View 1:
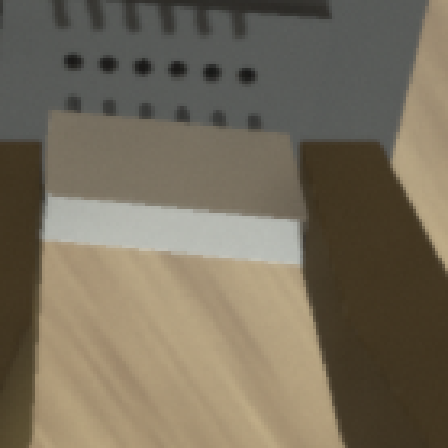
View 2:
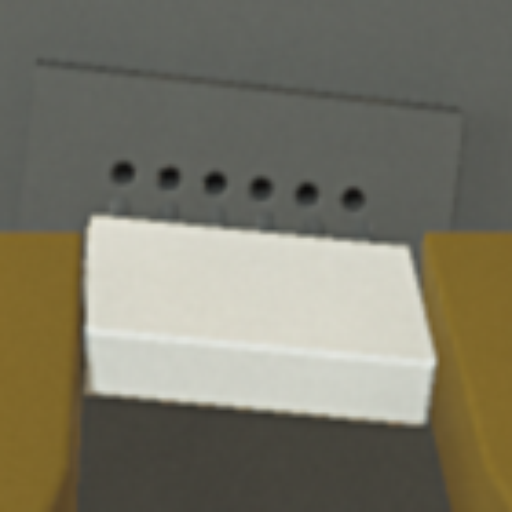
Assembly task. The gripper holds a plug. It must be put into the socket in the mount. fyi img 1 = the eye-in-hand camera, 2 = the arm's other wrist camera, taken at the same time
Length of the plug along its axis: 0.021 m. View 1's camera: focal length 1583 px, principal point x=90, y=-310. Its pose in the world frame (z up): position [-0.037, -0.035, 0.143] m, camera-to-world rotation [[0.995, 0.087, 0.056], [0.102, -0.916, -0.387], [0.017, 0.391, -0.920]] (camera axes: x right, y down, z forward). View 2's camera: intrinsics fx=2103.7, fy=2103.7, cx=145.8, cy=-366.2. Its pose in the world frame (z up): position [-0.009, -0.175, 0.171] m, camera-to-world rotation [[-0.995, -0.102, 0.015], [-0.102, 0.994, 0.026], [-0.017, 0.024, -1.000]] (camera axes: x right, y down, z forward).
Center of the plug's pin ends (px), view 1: x=163, y=111
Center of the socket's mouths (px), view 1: x=159, y=68
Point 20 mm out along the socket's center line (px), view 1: x=173, y=207
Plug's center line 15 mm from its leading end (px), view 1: x=171, y=192
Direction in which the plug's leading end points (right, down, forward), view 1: [0.00, -0.21, 0.98]
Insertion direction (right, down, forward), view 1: [-0.02, -0.39, 0.92]
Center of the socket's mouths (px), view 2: x=238, y=187
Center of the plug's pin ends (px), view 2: x=241, y=216
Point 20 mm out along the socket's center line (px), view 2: x=246, y=274
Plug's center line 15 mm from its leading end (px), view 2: x=252, y=327
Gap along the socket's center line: 6.8 mm
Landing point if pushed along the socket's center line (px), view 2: x=238, y=189
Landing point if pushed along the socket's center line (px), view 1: x=159, y=67

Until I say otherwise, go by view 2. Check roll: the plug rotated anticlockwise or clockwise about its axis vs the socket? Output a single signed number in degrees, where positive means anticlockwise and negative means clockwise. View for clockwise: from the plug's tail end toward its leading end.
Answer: 0.0

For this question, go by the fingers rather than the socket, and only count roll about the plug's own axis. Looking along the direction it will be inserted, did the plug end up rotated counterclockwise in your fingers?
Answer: No

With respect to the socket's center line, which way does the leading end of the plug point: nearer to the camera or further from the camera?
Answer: Nearer

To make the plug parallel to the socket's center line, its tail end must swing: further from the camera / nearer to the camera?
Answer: Nearer

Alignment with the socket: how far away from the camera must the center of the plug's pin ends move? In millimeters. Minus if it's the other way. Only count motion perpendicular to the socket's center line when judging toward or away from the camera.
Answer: -0.1

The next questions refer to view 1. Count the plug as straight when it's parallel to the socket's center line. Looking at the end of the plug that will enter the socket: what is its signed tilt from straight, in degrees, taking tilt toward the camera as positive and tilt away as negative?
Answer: -11.0°

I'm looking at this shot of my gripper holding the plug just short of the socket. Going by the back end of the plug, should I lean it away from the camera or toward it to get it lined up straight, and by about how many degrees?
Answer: Away from the camera, 11.0°
